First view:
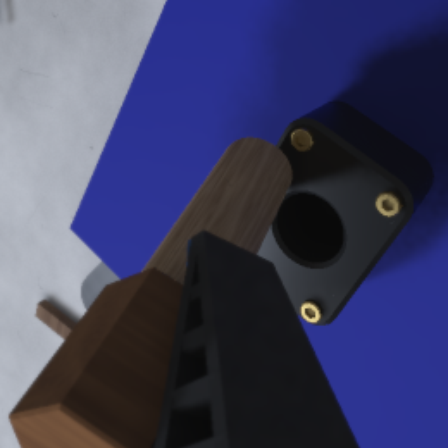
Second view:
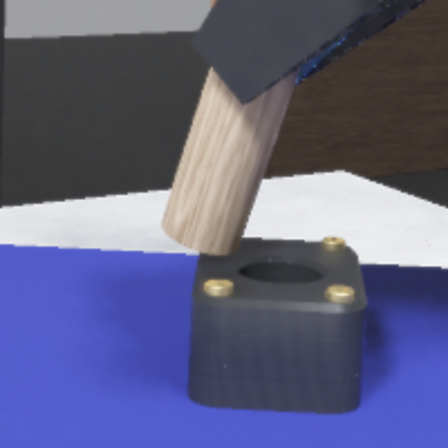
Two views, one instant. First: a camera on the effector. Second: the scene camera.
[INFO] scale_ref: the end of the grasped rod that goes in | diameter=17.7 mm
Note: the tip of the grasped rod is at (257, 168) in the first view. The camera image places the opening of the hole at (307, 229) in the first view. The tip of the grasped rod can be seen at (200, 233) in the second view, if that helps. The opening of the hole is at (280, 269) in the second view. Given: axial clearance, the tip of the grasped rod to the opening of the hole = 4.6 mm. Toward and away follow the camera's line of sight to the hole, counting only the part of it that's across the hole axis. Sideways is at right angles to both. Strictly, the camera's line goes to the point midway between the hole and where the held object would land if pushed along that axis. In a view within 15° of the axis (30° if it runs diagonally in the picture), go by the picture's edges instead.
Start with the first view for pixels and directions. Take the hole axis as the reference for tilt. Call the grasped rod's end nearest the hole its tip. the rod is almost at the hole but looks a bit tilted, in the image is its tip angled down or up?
its tip is angled up.
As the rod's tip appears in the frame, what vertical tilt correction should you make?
Tip tilted down
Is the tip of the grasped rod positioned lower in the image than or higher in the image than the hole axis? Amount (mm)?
Higher, 18.8 mm
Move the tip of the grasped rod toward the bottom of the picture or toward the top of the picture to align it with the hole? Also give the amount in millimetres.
Down, 18.8 mm
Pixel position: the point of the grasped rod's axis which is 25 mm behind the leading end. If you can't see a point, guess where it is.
(218, 234)
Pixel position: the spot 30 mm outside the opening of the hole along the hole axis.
(248, 286)
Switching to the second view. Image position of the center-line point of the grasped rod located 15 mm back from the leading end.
(221, 171)
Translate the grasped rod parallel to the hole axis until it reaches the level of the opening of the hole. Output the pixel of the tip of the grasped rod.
(199, 254)
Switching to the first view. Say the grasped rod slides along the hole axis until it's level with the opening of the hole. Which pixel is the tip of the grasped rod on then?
(265, 163)
